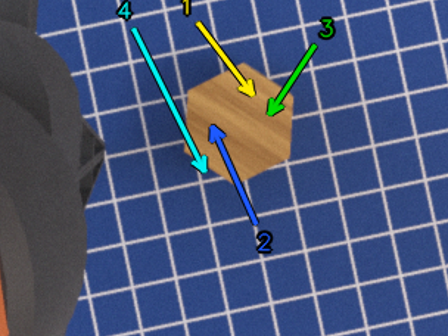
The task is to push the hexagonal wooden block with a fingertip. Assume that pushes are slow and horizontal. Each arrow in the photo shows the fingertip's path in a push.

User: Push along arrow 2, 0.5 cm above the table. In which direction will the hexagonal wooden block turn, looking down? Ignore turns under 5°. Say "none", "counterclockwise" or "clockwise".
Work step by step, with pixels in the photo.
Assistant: The push goes from [255, 223] to [212, 127].
In the photo, it goes mostly up.
The center of mass is at [239, 120].
The push's line passes left of the center of mass.
Pushing up, left of the center of mass, turns it clockwise.
Answer: clockwise
